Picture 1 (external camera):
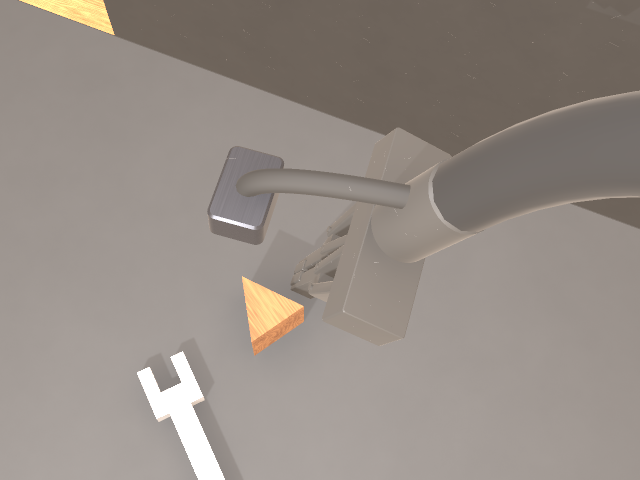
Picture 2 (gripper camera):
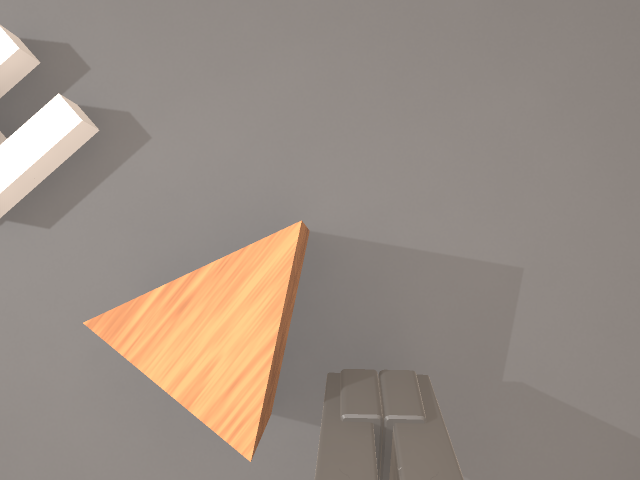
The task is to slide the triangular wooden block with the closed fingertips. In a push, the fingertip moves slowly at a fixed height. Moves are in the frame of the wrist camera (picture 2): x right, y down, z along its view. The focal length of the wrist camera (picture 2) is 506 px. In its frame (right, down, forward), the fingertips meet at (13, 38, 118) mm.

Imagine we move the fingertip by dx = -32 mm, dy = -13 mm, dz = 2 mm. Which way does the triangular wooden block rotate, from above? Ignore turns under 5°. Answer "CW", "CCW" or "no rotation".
CW

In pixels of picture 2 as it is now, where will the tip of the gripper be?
(239, 346)

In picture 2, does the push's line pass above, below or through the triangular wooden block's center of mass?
Below it

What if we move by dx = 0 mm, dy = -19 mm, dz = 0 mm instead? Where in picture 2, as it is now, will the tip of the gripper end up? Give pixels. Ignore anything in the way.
(376, 321)
